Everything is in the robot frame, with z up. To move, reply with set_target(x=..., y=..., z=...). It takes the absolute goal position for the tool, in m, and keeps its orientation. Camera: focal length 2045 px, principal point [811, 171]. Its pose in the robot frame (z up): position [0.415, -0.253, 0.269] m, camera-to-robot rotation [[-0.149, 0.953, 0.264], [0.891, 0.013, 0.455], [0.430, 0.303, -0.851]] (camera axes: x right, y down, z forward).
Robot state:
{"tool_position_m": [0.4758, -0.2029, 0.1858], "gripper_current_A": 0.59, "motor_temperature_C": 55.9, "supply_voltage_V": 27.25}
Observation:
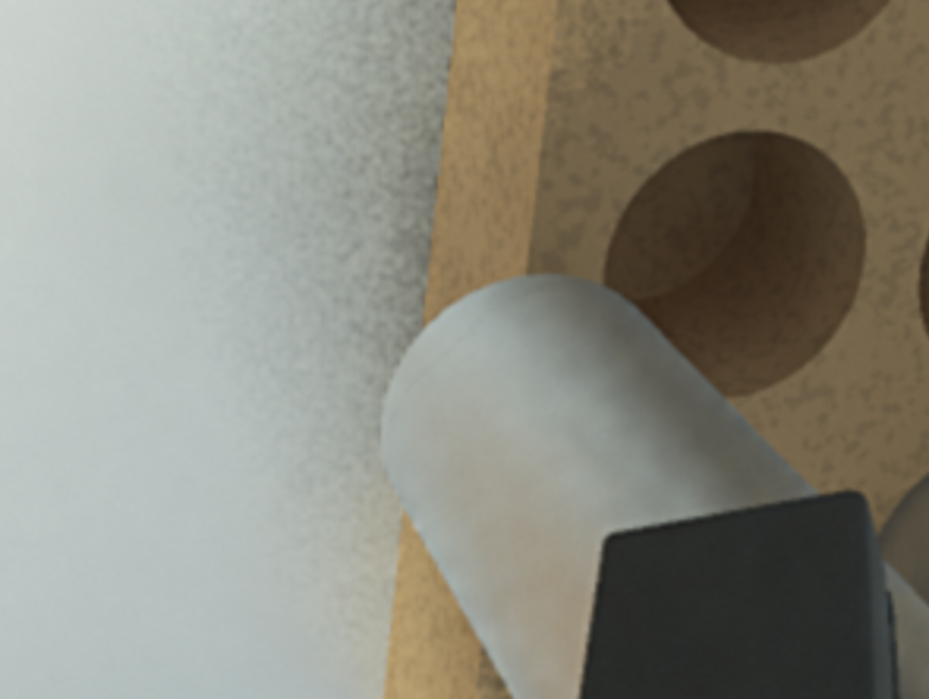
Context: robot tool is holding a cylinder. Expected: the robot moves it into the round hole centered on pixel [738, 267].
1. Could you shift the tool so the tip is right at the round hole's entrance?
set_target(x=0.4670, y=-0.1837, z=0.1782)
